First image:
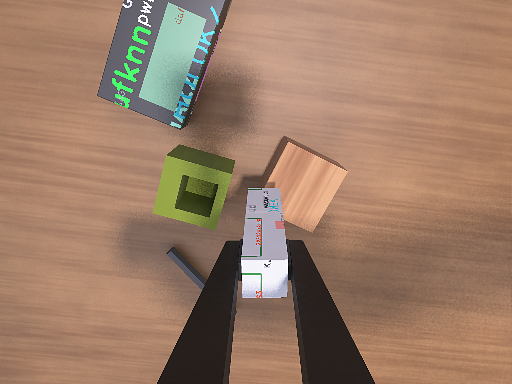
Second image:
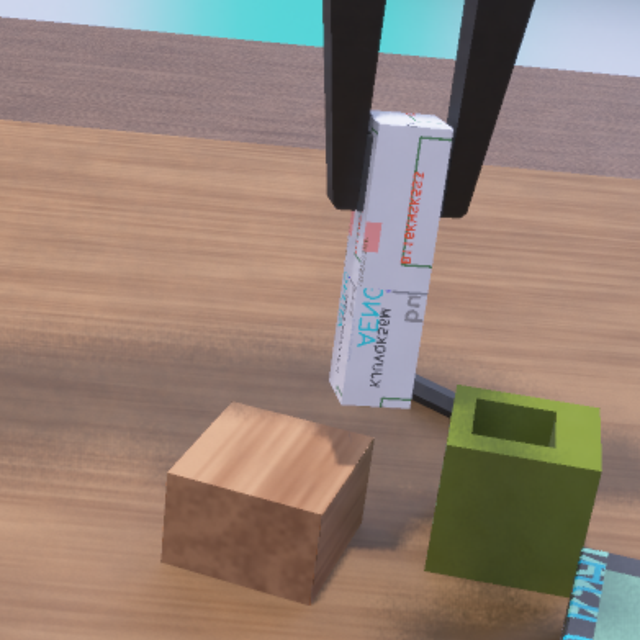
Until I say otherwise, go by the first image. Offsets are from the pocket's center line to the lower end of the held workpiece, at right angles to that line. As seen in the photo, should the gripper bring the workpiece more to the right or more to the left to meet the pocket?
It should bring it more to the left.
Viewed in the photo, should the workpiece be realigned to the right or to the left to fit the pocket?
Left
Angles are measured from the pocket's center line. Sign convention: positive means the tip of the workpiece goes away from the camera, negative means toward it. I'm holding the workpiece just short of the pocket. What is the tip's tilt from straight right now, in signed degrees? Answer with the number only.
-7
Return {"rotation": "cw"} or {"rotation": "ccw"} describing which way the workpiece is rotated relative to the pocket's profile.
{"rotation": "ccw"}
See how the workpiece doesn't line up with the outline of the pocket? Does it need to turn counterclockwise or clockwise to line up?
clockwise
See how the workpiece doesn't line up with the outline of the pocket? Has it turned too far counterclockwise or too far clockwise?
counterclockwise
